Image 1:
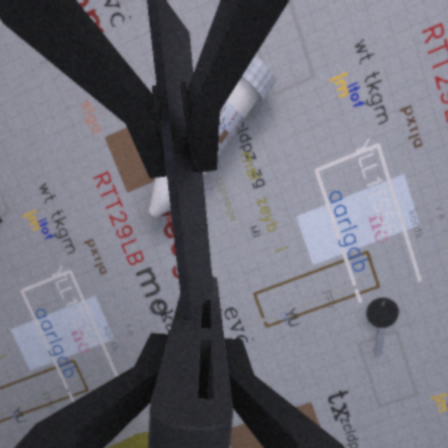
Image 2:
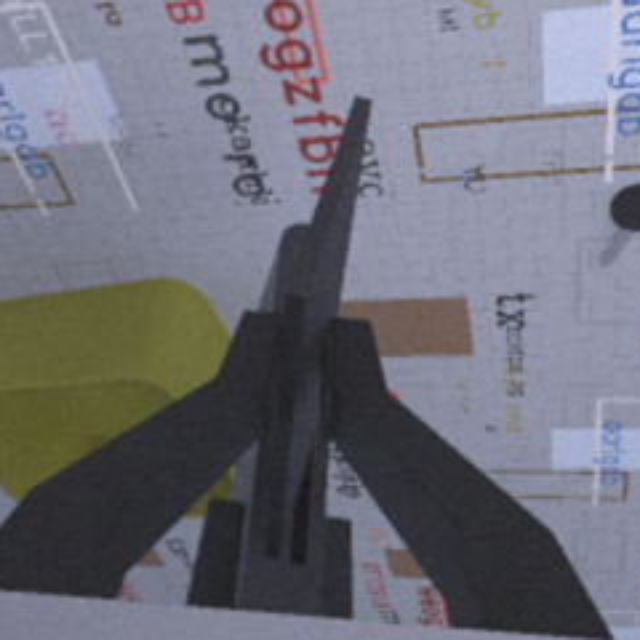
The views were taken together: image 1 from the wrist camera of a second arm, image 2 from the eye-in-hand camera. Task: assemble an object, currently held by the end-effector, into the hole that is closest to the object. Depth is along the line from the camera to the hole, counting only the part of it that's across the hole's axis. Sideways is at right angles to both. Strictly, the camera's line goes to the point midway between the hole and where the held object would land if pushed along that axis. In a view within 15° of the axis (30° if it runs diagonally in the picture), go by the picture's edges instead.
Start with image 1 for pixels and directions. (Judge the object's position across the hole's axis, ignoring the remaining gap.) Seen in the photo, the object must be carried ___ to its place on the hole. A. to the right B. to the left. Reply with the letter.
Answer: A
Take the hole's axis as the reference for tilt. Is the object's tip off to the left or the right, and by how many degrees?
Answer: The right, 10°
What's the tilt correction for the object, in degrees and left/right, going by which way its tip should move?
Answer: 10° left
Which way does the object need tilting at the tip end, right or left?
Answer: Left
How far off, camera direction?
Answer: 1.6 mm too close to the camera.
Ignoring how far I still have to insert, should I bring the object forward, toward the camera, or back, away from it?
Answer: I should bring it back.
